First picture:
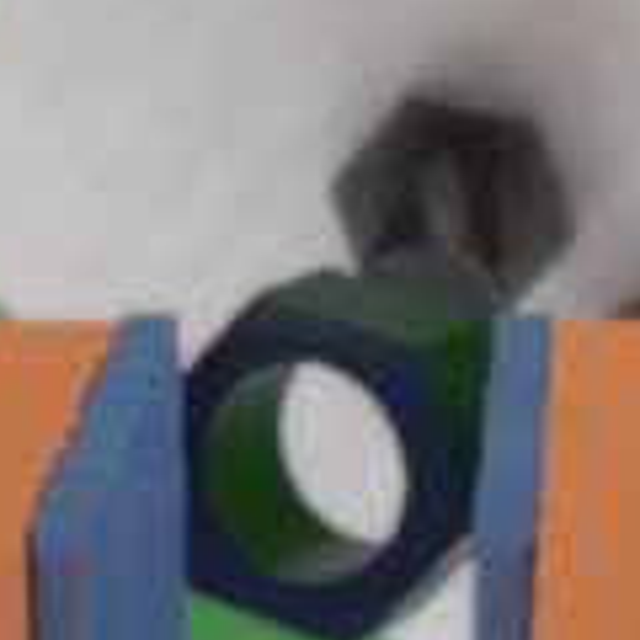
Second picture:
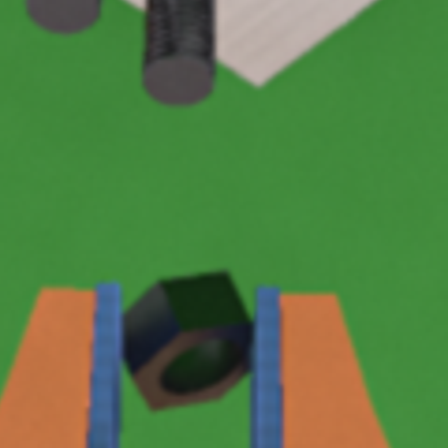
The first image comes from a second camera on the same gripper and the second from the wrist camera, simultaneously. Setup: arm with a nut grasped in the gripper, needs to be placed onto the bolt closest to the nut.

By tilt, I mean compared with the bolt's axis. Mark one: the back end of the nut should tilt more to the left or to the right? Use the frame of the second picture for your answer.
left

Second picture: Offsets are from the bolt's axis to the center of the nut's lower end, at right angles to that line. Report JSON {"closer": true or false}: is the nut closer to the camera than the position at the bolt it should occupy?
{"closer": false}
